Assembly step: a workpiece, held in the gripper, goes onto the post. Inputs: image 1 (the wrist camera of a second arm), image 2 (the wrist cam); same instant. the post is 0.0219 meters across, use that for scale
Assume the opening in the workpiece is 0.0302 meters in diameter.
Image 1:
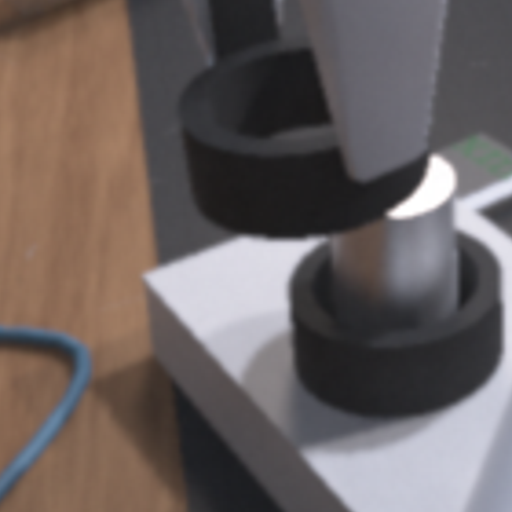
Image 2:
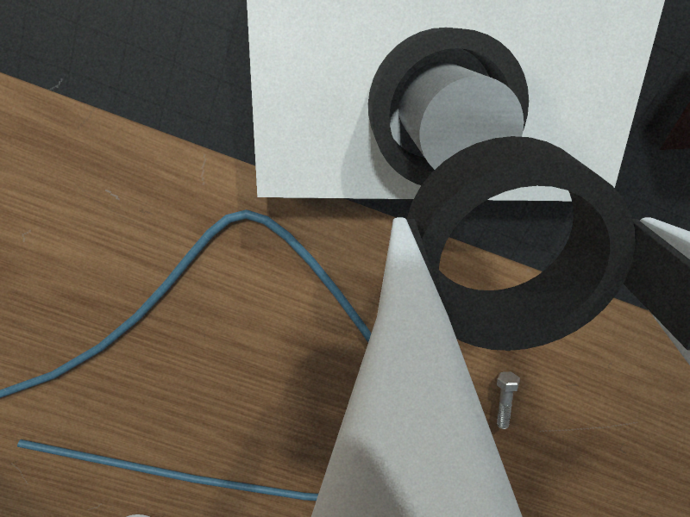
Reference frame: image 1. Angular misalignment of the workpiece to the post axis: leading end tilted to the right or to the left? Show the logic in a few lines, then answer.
Leading end at [312, 173]
10 mm back along its center line: [305, 120]
If it were straight, that would be at [308, 119]
The difference has a component of 3.1 px to the left
At about 6.34 px/mm, that's 3.1 / 6.34 = 0.5 mm
Its rear end leans asin(0.5 / 10) = 3° that way, so its leading end points to the right
Answer: Right
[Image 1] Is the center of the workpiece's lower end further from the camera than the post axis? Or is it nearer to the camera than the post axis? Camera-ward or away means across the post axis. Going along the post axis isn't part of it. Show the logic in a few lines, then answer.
Image 1: leading end at [312, 173], post at [391, 182]
Image 2: leading end at [498, 228], post at [471, 130]
Let g be the gap along the axis, d the offset away from image 1's camera, and s the offset to the right in image 1
s ≈ -13.0 mm
In image 1 it looks 2.1 mm out along the axis: 0.85 g + 0.52 d + 0.01 s = 2.1
In image 2 it looks 17.2 mm out along the axis: 0.33 g - 0.94 d - 0.1 s = 17.2
Solving: g = 10.7 mm, d = -13.2 mm
Answer: Nearer
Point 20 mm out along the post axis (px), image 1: [386, 80]
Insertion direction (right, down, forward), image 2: [-0.02, -0.43, 0.90]
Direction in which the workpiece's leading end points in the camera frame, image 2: [0.00, -0.47, 0.88]
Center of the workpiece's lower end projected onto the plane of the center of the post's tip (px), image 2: [484, 210]
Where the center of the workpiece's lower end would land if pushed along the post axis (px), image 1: [316, 230]
